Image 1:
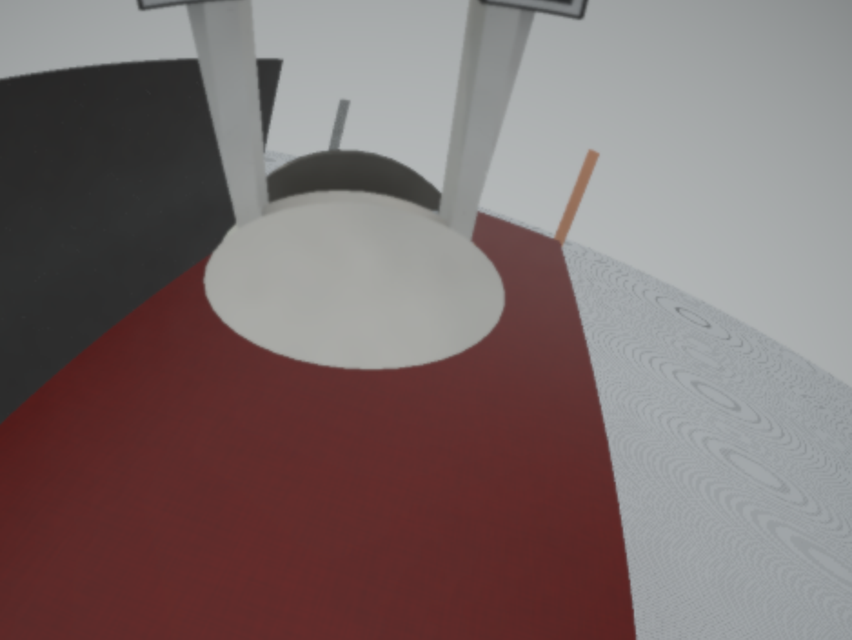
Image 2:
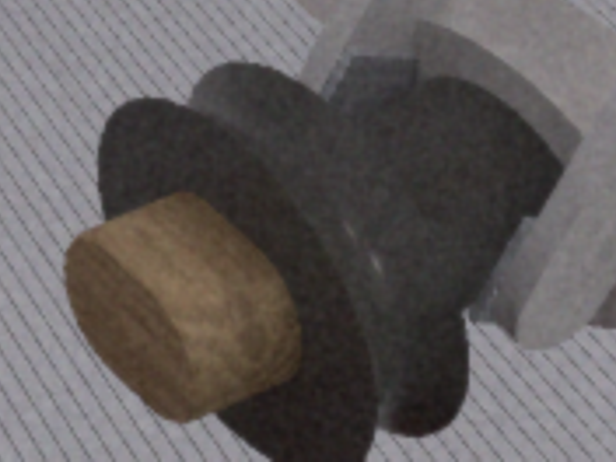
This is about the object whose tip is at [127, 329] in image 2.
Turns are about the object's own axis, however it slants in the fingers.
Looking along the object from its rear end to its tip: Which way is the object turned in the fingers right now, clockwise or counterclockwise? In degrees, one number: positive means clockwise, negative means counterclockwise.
6
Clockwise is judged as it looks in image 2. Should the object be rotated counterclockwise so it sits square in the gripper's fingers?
No
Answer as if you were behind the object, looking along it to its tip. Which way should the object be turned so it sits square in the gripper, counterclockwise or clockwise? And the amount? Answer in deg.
6° counterclockwise
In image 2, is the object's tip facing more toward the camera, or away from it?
Toward
